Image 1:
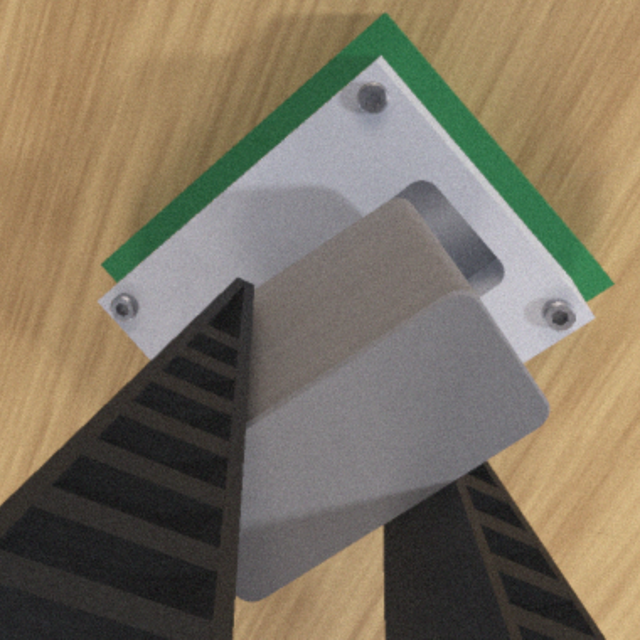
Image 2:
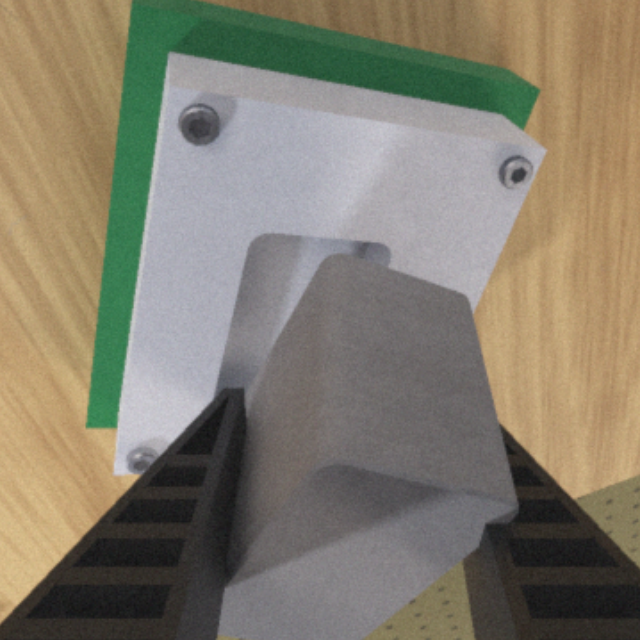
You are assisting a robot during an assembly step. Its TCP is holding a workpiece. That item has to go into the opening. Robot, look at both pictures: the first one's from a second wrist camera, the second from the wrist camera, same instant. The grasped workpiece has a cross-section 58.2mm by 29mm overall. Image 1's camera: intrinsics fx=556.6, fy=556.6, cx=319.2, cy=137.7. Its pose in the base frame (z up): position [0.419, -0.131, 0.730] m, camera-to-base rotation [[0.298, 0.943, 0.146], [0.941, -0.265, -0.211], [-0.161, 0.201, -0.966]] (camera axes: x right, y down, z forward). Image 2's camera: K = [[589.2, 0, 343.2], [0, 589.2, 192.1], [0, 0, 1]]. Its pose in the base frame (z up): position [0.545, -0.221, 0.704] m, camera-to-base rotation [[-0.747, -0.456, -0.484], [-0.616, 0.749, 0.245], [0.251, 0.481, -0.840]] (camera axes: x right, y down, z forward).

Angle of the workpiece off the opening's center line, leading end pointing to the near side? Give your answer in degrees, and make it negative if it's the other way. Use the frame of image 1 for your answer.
0
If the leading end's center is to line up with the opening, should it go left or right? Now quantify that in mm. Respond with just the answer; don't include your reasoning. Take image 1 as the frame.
8 mm right
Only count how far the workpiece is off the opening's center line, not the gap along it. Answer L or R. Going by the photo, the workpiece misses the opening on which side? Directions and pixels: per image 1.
L
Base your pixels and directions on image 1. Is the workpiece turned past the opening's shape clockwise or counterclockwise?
clockwise
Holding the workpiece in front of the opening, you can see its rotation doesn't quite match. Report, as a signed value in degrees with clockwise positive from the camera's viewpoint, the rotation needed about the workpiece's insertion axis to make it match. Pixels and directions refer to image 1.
-8 degrees
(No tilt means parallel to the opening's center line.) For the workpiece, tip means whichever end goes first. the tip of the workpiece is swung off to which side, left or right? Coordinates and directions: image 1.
left
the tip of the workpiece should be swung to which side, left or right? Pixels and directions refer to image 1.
right
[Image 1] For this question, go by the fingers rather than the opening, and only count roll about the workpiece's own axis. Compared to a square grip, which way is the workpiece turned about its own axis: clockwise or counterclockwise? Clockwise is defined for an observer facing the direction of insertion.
Clockwise
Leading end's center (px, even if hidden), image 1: [323, 316]
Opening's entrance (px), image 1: [365, 299]
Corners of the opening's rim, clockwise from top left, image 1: [233, 320], [424, 172], [512, 275], [313, 410]
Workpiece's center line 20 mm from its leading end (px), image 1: [335, 379]
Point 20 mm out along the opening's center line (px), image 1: [357, 348]
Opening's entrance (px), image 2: [293, 352]
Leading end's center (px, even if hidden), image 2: [338, 369]
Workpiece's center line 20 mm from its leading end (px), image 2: [337, 465]
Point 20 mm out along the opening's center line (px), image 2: [312, 428]
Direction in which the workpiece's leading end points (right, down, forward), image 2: [0.00, -0.58, 0.81]
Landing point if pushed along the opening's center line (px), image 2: [326, 333]
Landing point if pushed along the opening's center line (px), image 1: [330, 293]
